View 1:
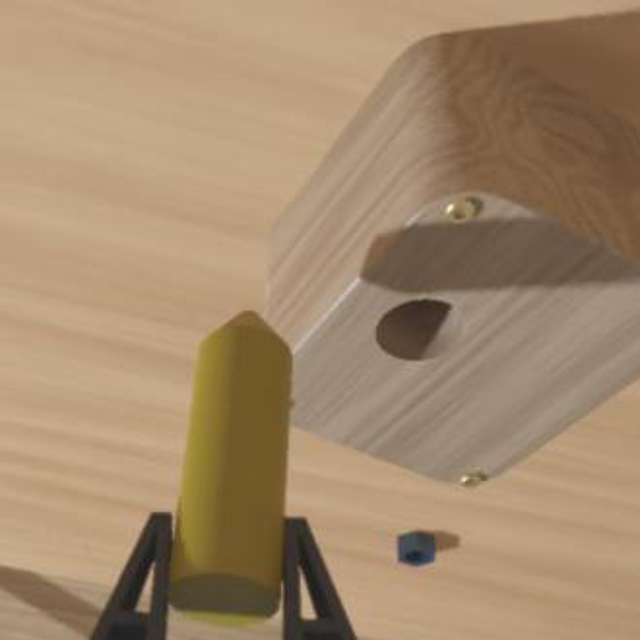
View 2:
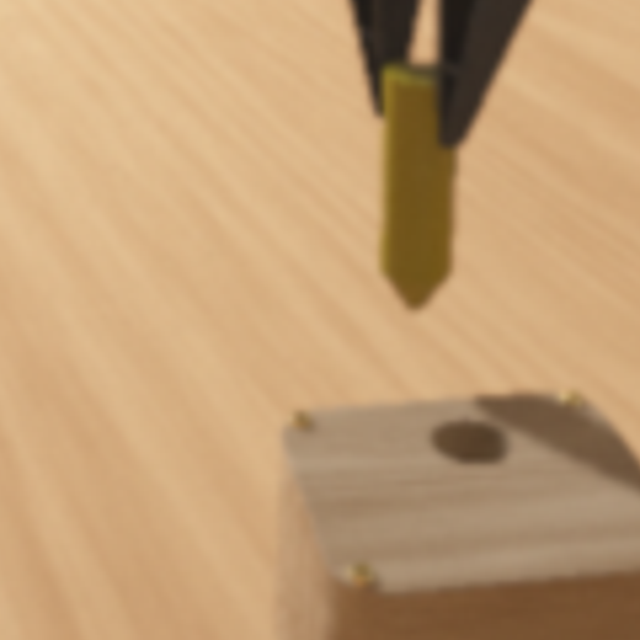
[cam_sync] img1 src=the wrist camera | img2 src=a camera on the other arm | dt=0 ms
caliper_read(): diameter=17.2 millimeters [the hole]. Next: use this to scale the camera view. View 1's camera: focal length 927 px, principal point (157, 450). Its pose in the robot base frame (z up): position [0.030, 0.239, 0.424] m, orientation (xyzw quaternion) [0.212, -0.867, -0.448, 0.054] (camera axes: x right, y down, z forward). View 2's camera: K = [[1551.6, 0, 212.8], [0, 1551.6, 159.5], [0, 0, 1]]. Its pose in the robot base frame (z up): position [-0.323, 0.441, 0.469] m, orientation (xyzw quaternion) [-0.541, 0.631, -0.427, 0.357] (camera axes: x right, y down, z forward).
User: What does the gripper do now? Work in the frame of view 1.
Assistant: Move the grasped rod 31.3 mm right and 18.5 mm away from the camera. Then slide it straight in.
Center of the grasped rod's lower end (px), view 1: (248, 317)
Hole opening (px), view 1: (420, 331)
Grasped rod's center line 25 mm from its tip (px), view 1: (238, 428)
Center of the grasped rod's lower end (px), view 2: (414, 309)
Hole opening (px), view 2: (471, 442)
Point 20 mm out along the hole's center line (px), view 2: (478, 357)
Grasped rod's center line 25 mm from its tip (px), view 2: (418, 207)
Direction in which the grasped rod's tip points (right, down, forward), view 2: [0.02, 0.93, 0.37]
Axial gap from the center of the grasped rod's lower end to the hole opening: 12.2 mm
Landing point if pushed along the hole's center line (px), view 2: (411, 356)
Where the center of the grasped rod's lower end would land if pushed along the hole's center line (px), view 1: (251, 270)
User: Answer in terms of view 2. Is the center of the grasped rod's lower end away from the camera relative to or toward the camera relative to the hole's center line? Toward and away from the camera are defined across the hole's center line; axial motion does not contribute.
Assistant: Away
